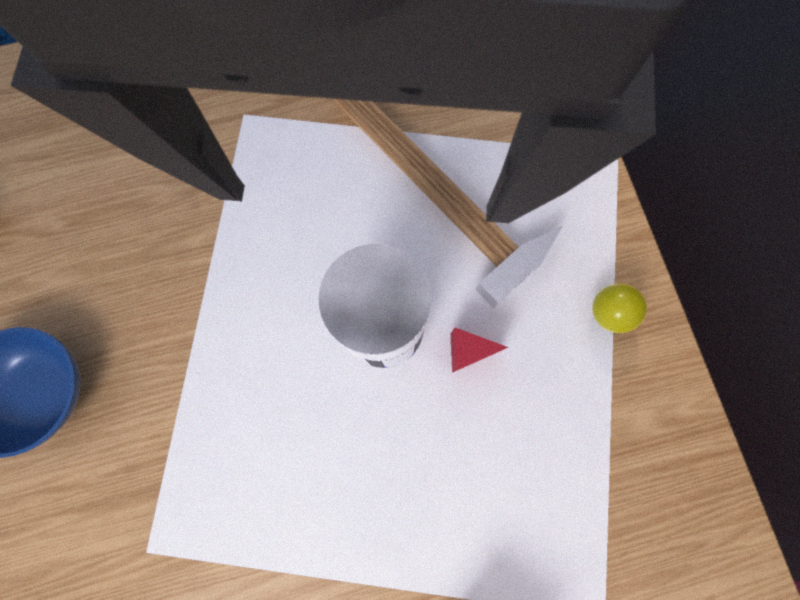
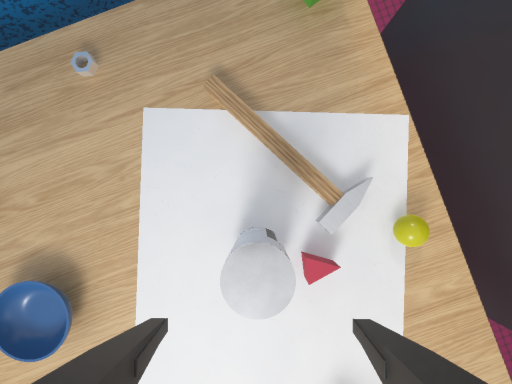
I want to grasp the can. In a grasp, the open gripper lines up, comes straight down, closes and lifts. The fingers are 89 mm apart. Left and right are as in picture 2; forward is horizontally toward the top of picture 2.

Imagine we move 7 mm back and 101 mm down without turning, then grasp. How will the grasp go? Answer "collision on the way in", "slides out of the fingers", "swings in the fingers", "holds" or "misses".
misses

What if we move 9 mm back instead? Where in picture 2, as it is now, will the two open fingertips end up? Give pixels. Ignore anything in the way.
(168, 344) and (352, 344)

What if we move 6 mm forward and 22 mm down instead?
(181, 295) and (339, 296)

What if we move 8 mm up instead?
(162, 332) and (358, 333)

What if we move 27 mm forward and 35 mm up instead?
(135, 294) and (385, 295)

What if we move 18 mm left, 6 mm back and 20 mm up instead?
(108, 361) and (324, 363)

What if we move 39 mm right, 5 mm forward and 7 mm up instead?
(247, 321) and (443, 322)

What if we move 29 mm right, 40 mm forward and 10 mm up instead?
(224, 246) and (423, 246)

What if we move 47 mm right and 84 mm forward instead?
(264, 151) and (448, 150)
